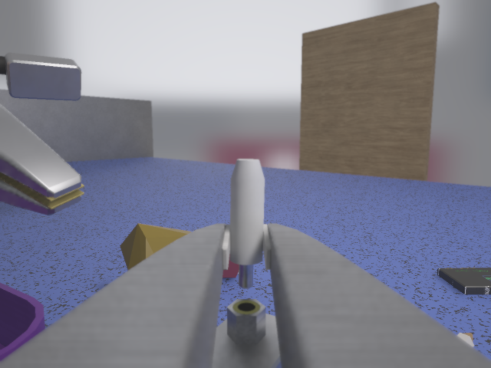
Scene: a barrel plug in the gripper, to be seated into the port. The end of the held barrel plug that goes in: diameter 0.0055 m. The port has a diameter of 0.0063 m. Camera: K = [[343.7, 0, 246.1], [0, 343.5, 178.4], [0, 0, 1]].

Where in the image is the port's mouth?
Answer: (246, 307)

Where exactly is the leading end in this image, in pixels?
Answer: (245, 286)

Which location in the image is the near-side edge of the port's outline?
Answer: (246, 311)

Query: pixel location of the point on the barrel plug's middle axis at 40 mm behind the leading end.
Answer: (247, 182)

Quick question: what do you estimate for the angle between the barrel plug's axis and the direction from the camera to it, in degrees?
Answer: 65.9°

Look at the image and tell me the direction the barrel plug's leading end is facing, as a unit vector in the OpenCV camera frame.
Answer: [-0.02, 0.99, 0.12]

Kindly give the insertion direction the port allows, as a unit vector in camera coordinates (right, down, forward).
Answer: [0.00, 0.99, 0.13]

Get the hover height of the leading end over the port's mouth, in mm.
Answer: 1 mm

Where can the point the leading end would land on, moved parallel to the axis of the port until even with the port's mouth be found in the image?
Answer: (245, 289)

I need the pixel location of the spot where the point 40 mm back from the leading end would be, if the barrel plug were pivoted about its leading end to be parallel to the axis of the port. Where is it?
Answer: (245, 183)

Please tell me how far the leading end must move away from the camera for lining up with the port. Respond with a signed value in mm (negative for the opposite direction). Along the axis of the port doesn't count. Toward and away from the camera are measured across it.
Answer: -13

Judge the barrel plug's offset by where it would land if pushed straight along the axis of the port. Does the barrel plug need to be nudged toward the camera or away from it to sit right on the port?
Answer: Toward it

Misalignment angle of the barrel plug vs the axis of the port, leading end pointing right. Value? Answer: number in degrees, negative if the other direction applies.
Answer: -1.0

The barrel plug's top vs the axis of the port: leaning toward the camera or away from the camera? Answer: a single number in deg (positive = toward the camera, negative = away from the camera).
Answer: -0.9
